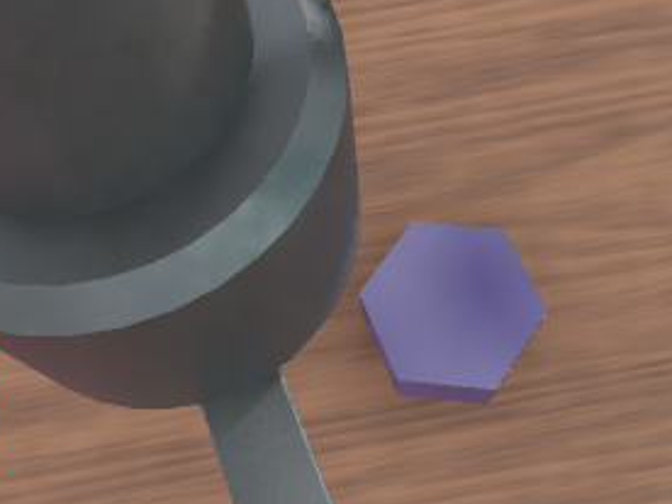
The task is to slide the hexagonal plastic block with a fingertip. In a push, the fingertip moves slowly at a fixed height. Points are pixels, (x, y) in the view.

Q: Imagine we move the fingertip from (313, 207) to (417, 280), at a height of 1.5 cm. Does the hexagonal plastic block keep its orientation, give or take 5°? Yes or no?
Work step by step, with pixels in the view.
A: In the view, it goes mostly right.
The center of mass is at (450, 312). Projected to the push's height, it's at (451, 306).
The push's line passes through the center of mass.
Pushing right, through the center of mass, slides it with almost no turn.
Answer: Yes
